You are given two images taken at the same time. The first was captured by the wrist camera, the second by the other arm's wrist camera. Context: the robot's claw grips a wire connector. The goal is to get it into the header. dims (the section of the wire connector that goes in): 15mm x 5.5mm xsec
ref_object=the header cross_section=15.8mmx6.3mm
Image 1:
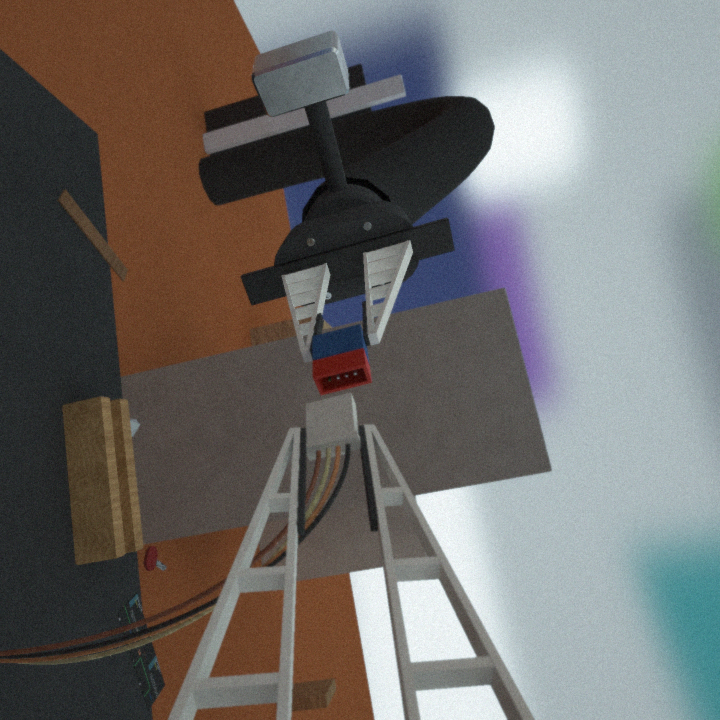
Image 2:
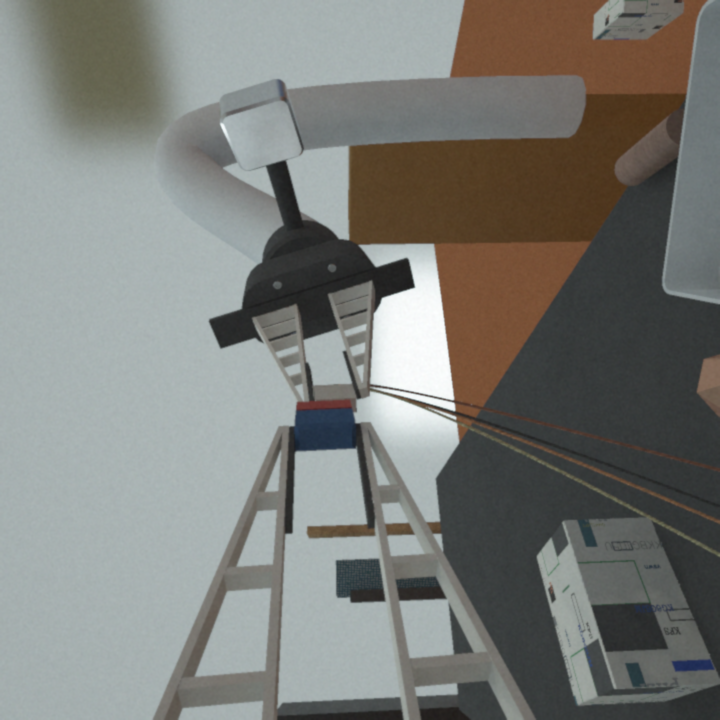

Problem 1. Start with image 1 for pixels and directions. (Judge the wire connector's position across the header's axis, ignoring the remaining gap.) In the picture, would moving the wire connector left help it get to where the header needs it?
No
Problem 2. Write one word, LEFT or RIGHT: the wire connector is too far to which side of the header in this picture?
LEFT
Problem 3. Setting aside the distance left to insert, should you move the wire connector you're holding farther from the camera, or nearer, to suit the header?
Nearer
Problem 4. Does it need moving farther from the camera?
No.
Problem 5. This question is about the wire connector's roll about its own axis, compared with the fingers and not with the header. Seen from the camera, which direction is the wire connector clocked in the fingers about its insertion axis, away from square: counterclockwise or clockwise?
counterclockwise
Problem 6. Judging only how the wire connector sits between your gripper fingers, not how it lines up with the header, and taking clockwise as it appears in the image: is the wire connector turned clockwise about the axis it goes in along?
No
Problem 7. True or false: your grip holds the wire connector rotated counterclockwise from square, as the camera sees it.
True
